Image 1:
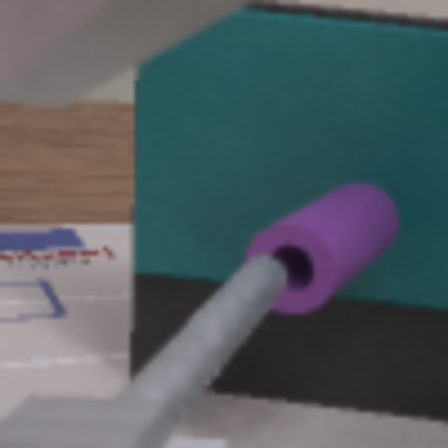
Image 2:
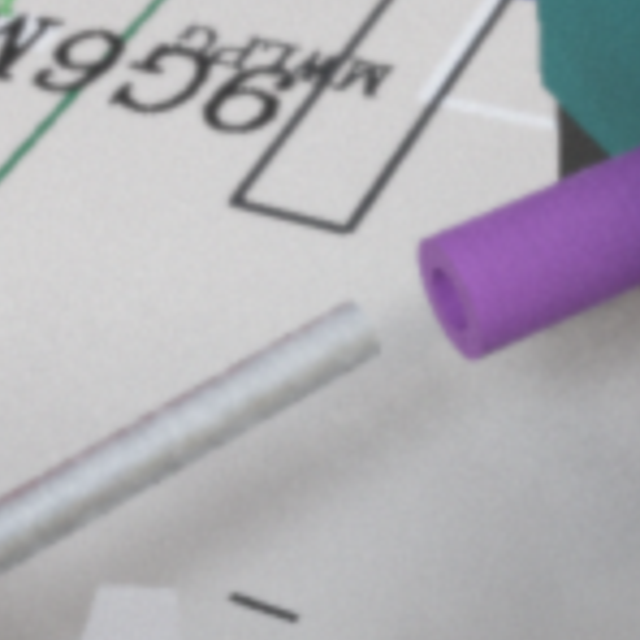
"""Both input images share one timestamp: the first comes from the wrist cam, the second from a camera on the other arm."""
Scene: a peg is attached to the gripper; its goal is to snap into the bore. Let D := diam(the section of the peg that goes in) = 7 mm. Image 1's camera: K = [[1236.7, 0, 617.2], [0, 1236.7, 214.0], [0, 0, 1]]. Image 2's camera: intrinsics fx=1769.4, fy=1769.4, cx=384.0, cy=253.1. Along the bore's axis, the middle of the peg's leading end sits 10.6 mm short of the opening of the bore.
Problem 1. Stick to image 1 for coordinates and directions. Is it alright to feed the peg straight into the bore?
No. Tilt the peg's rear end 7.0° left and 2.0° up in the image, pivoting on its tip. Move the peg 1.1 mm down in the image. Then guide it straight in.
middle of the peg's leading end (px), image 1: [264, 278]
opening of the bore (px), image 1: [290, 268]
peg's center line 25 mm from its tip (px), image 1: [217, 331]
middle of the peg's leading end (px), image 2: [362, 327]
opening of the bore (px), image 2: [449, 299]
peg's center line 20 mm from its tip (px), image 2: [205, 417]
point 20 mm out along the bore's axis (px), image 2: [287, 370]
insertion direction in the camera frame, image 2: [0.88, -0.37, 0.28]
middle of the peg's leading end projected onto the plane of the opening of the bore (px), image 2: [446, 290]
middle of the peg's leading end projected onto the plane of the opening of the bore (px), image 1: [288, 261]
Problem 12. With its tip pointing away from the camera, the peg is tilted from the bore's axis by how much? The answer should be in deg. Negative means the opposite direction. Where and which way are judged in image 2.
3.9
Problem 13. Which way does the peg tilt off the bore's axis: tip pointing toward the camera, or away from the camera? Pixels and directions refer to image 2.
away
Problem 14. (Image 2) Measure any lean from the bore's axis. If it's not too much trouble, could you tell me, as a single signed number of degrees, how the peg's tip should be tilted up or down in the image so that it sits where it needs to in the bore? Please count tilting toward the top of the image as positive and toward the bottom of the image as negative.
-6.1°
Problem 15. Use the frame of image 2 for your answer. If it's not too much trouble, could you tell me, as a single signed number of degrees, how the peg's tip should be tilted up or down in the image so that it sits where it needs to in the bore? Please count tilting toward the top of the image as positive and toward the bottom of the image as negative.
-6.1°
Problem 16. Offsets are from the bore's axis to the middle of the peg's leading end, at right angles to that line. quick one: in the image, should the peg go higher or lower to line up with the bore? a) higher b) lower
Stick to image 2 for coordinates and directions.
b
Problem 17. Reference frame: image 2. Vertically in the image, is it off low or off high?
High
